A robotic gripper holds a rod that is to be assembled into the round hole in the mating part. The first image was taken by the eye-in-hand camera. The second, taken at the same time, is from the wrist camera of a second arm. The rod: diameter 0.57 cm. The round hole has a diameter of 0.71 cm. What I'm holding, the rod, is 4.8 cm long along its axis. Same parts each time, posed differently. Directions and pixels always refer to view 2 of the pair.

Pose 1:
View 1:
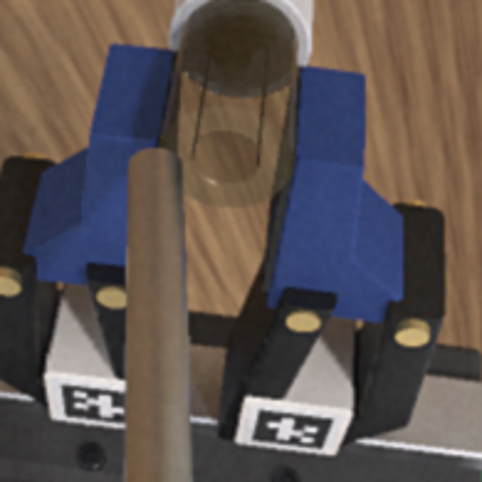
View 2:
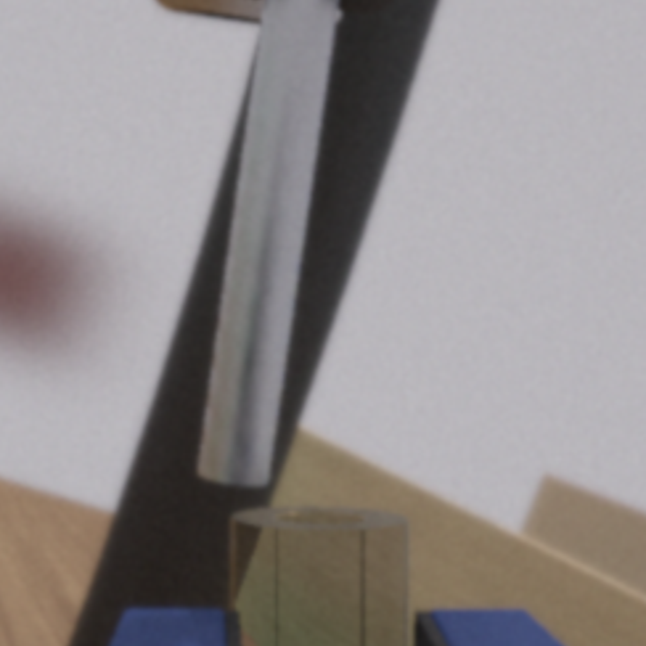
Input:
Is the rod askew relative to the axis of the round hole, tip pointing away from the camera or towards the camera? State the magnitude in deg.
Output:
Away, 4.2 deg

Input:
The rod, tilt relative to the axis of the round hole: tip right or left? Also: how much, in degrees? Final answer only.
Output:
Left, 8.3 deg

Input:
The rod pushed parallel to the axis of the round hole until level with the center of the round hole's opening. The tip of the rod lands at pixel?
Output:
(232, 516)

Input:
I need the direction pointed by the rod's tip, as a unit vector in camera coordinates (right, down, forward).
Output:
[-0.14, 0.99, 0.09]

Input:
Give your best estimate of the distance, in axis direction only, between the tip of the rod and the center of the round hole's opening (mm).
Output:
3.1 mm

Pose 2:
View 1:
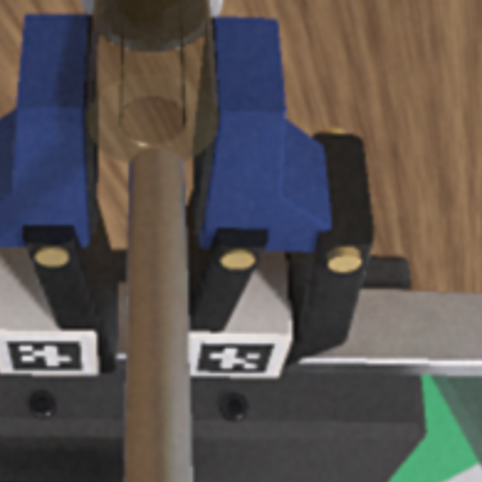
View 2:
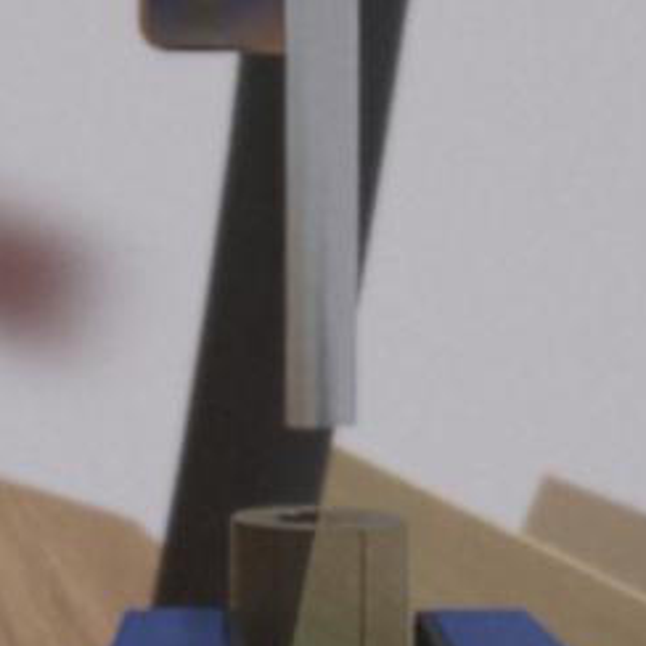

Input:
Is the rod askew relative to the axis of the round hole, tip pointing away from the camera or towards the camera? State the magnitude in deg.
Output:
0.0 deg

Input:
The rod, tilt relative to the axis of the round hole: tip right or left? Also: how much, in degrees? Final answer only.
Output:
Right, 0.1 deg

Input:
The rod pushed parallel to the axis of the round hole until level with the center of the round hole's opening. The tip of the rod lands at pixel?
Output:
(322, 516)

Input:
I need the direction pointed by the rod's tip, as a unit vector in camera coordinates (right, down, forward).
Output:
[0.00, 1.00, 0.00]

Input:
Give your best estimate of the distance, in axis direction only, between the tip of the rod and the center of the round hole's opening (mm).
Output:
7.3 mm

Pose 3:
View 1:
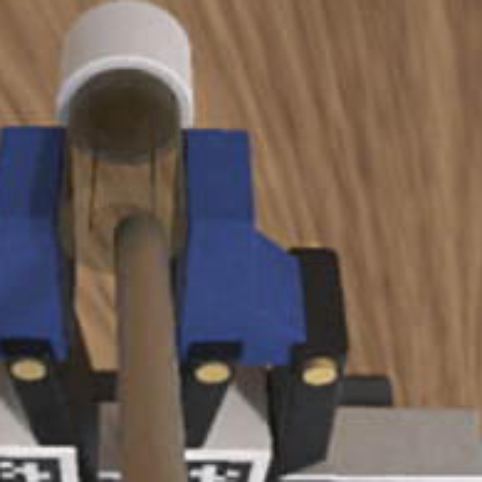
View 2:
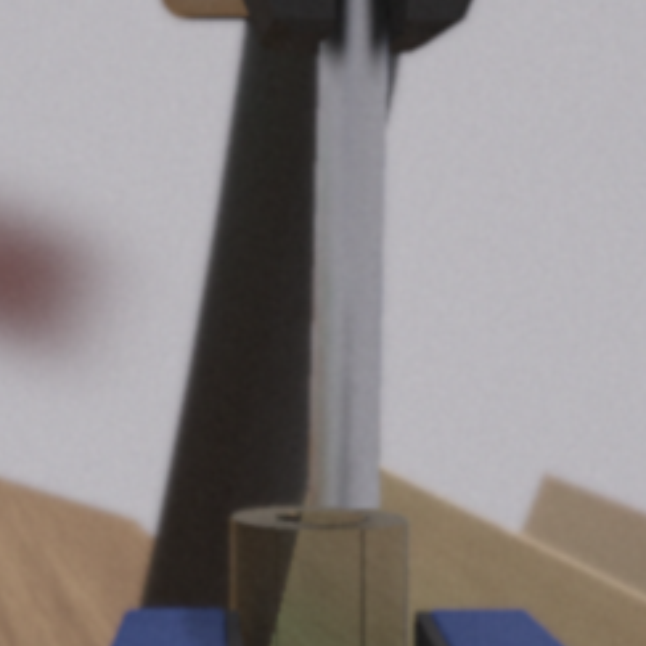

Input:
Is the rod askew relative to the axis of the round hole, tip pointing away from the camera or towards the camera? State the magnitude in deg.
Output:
Towards, 6.3 deg

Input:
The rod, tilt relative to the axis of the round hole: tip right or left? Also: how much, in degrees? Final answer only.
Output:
Left, 1.3 deg

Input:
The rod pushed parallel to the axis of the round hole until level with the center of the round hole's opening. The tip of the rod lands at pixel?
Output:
(343, 517)

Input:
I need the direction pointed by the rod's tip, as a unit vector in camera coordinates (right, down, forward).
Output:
[-0.04, 0.99, -0.10]

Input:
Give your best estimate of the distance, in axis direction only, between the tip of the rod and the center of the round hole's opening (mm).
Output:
0.8 mm
